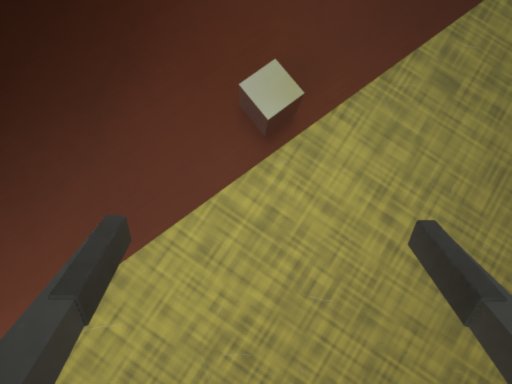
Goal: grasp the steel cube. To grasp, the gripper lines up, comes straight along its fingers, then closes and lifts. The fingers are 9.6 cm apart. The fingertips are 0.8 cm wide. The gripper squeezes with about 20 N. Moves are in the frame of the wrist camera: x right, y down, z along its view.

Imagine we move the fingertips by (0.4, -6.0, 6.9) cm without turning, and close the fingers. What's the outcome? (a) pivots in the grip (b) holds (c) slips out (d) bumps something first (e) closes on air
c

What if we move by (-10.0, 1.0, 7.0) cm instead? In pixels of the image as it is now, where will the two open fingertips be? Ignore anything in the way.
(5, 230) and (175, 232)

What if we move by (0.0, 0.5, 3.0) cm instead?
(158, 232) and (376, 235)

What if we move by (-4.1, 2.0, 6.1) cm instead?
(101, 252) and (278, 254)

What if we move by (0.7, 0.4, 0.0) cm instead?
(149, 241) and (429, 245)
